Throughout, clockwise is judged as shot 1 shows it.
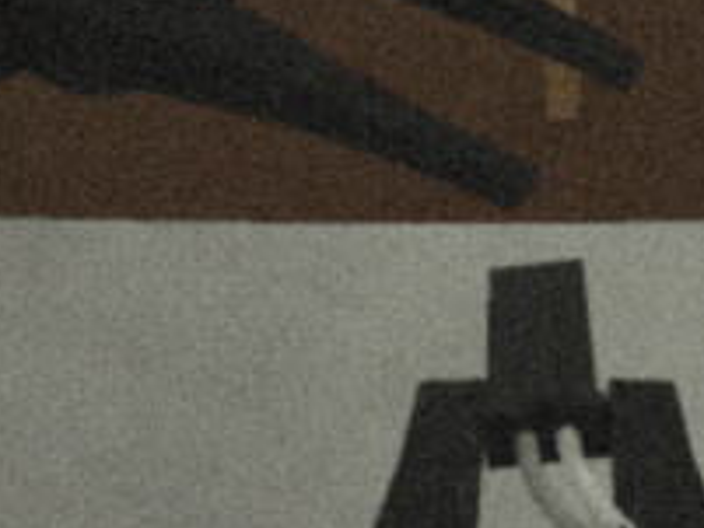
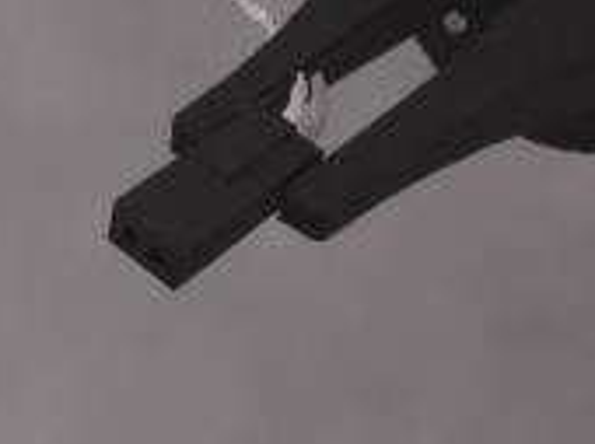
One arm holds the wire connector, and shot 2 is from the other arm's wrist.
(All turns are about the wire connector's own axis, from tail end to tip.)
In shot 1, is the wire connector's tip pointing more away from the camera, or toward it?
away

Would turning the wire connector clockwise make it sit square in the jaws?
yes
